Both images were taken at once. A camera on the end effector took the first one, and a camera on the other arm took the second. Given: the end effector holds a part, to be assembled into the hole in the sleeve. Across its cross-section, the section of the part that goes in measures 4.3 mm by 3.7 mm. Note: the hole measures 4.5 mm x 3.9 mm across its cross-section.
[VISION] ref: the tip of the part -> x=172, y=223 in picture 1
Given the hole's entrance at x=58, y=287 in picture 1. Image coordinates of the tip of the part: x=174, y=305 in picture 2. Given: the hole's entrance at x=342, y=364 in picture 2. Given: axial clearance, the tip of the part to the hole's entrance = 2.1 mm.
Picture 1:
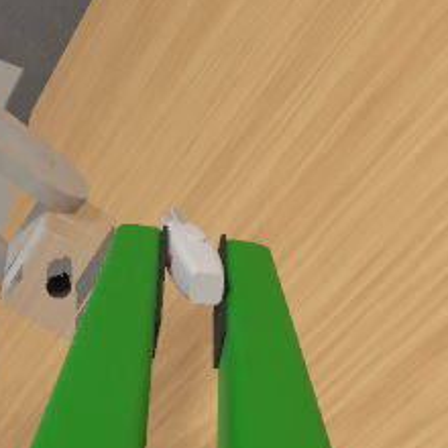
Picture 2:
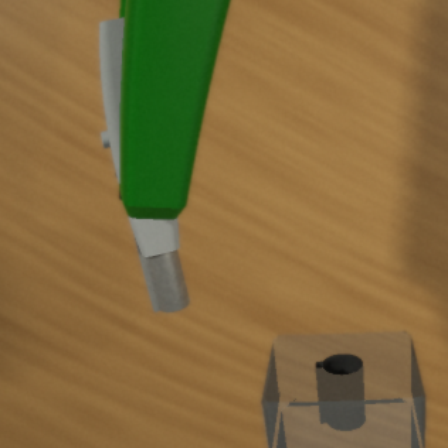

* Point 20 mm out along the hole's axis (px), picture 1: x=55, y=345
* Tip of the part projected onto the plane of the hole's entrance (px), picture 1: x=171, y=218
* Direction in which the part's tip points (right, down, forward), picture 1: [-0.07, -0.23, 0.97]
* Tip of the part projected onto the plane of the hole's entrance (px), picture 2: x=177, y=323
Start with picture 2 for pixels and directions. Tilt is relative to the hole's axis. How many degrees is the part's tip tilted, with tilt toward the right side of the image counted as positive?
6°
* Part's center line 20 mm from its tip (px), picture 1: x=193, y=263
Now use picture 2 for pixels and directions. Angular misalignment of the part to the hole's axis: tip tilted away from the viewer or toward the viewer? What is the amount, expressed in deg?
2 degrees toward
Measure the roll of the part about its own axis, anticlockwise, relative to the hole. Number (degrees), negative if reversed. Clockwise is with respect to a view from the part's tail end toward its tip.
23
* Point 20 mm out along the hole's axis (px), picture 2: x=333, y=155
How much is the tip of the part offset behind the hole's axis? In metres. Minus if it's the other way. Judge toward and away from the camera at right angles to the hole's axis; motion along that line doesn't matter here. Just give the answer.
0.0119
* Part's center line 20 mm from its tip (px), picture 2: x=134, y=123
